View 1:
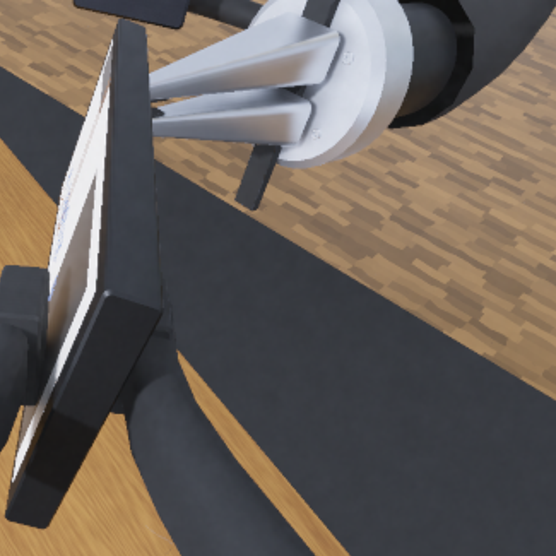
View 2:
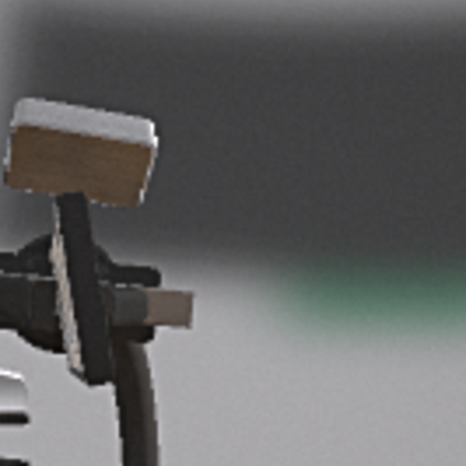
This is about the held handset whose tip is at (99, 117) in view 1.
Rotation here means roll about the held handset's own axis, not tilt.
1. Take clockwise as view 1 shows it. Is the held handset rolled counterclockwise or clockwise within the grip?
Clockwise
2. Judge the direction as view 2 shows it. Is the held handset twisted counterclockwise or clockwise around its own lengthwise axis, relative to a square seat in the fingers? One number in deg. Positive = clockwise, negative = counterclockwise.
-15
